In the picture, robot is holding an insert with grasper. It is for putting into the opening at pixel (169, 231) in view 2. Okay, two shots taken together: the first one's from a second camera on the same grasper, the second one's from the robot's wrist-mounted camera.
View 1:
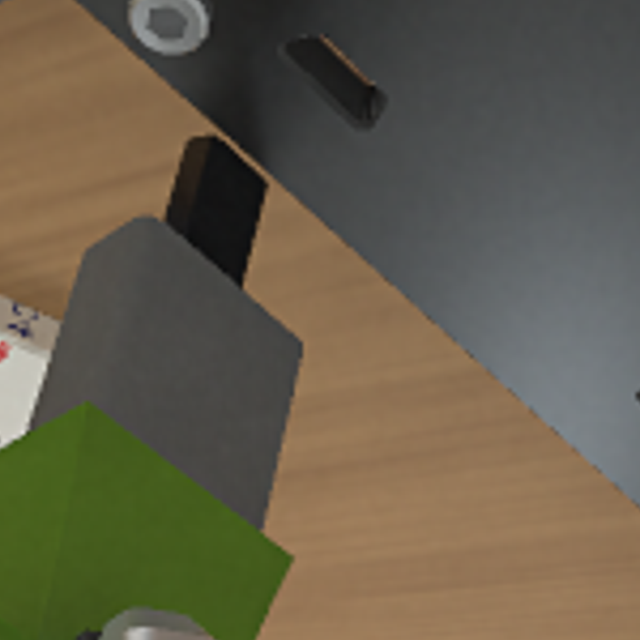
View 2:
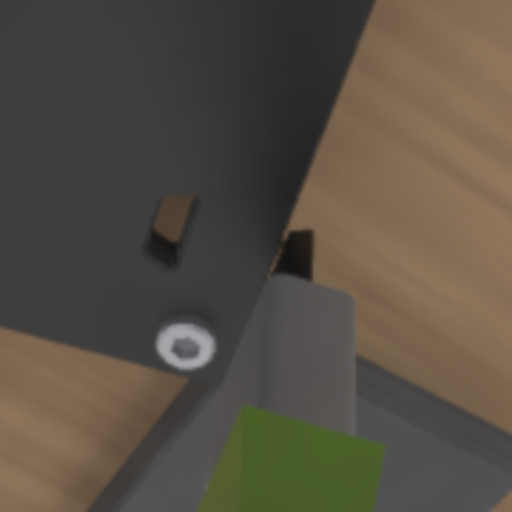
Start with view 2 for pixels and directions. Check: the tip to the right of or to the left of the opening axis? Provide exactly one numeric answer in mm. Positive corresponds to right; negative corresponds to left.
11.7

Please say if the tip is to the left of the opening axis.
no

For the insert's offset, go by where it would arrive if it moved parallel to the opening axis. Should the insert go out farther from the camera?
No

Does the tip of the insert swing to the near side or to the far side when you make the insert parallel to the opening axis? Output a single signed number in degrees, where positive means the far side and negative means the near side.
0
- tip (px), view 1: (232, 164)
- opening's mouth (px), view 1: (336, 80)
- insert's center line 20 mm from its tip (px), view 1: (179, 358)
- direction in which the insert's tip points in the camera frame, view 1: [0.24, -0.85, 0.47]
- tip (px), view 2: (289, 257)
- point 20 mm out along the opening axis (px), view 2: (145, 367)
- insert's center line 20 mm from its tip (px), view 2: (280, 397)
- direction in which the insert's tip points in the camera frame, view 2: [0.09, -0.56, 0.82]
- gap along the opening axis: 0.2 mm
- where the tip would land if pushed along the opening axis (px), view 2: (289, 256)
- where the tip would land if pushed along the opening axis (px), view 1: (232, 163)
